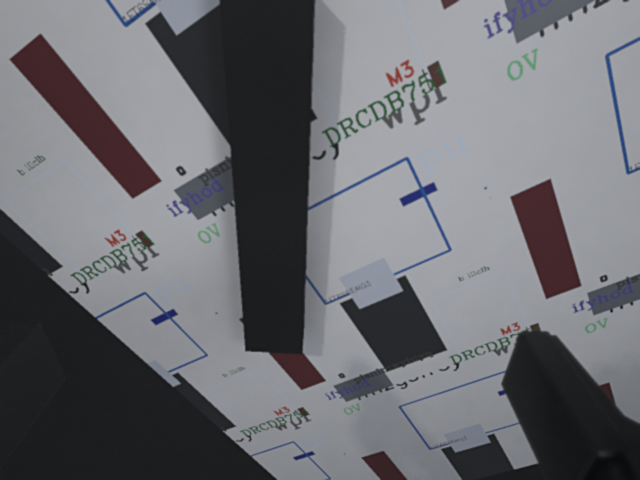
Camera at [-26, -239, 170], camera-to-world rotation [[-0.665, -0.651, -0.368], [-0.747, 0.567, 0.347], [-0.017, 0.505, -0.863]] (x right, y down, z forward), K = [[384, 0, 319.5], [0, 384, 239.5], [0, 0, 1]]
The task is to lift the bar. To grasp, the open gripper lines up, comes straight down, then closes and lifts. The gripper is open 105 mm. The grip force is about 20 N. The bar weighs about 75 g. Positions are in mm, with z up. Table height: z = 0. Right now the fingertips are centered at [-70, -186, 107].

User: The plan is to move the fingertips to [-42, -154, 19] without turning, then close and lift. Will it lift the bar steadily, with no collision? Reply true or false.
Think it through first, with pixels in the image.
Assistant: Open fingertips: [83, 198] and [325, 201]
Their height above the table: 19 mm
Way in: clear.
Between the pads: nothing. They close 4 mm short of it.
Answer: false

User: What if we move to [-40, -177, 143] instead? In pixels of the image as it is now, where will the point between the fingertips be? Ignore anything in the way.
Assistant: [40, 474]

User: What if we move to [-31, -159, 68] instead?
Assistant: [143, 232]
